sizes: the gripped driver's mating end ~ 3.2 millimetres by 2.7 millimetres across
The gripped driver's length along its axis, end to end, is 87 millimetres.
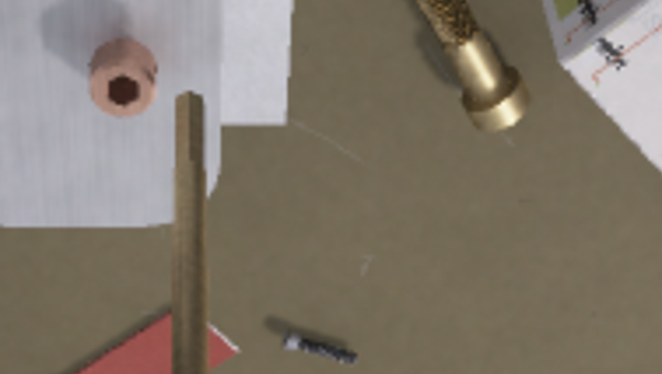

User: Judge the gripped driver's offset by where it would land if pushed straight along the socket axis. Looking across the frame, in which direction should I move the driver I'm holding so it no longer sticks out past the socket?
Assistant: To the left.
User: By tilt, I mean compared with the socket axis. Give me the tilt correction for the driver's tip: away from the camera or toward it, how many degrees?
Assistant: Away from the camera, 6°
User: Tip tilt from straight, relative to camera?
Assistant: 6° toward the camera.
